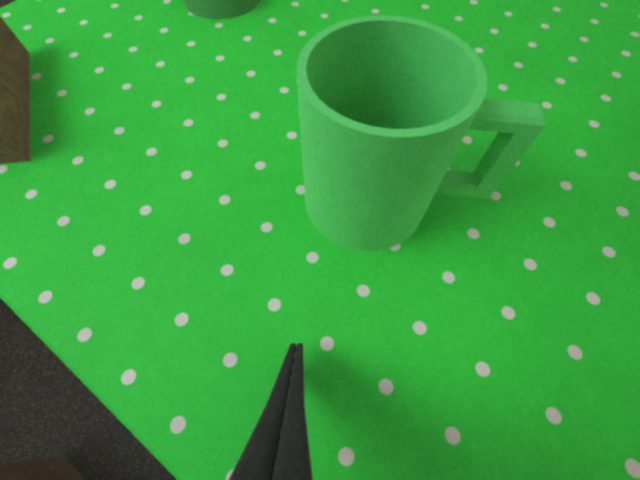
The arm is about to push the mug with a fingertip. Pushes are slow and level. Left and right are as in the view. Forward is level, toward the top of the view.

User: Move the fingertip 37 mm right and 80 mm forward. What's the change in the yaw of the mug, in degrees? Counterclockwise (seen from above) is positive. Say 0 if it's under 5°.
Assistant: 0

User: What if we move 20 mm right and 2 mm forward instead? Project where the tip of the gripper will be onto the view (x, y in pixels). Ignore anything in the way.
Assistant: [341, 353]
